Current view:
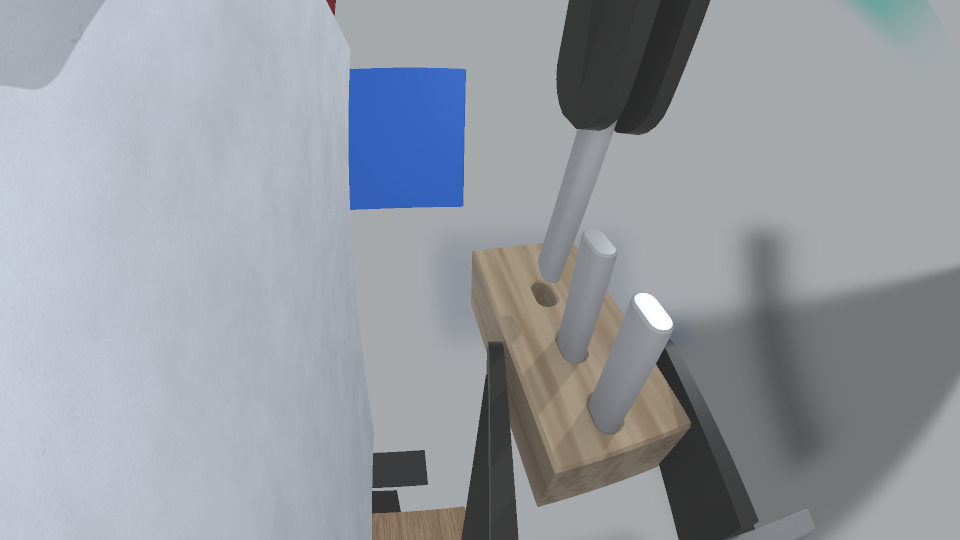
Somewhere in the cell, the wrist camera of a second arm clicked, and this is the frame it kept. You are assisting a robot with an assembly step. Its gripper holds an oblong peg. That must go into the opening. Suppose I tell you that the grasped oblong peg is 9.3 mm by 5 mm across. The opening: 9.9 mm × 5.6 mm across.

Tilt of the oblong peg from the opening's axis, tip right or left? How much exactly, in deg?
7° left
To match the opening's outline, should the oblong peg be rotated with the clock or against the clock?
against
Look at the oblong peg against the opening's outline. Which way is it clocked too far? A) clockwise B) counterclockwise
A
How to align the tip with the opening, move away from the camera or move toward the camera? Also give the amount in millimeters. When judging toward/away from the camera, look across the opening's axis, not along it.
0 mm
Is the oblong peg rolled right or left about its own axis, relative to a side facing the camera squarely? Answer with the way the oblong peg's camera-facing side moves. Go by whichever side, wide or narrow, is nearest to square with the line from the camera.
right
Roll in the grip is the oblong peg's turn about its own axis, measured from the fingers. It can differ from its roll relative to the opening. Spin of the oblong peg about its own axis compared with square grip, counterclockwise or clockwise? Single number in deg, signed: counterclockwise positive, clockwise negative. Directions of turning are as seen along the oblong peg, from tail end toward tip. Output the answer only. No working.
-8
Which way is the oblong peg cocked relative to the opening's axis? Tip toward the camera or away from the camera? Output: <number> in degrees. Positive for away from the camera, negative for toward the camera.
6
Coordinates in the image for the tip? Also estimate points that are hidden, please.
[548, 270]
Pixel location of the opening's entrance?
[544, 292]
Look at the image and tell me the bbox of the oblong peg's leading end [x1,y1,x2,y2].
[539, 259, 557, 282]
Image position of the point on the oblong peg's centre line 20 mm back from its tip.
[569, 208]
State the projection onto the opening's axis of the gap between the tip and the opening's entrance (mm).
7
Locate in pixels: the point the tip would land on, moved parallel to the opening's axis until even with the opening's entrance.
[544, 292]
